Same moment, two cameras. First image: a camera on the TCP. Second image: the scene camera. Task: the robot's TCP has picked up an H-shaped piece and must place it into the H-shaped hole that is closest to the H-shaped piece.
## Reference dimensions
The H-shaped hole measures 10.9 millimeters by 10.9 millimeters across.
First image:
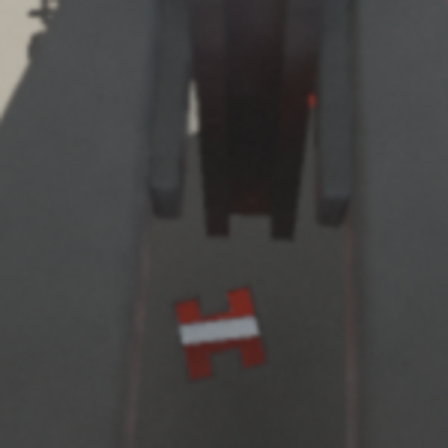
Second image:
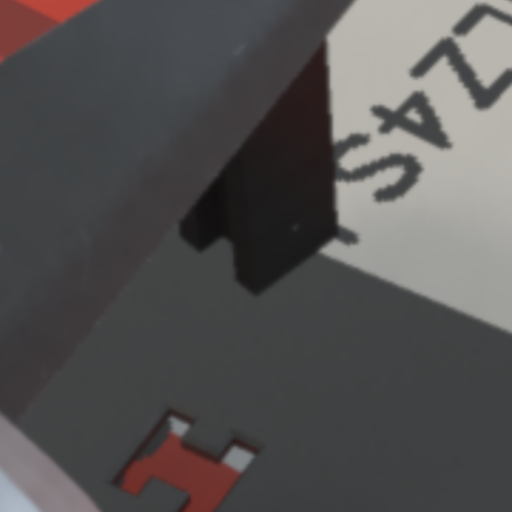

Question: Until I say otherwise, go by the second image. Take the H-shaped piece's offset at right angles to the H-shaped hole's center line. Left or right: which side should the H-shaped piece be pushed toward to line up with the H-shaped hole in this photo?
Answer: left

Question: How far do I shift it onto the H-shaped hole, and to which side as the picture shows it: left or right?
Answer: 9 mm to the left

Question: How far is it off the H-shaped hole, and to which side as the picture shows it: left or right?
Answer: 9 mm to the right

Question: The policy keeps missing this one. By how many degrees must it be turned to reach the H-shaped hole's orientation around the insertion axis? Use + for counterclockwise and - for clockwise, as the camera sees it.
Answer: 15.7°

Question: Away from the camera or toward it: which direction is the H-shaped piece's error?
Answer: Away from the camera.

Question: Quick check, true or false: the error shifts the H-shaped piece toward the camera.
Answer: False
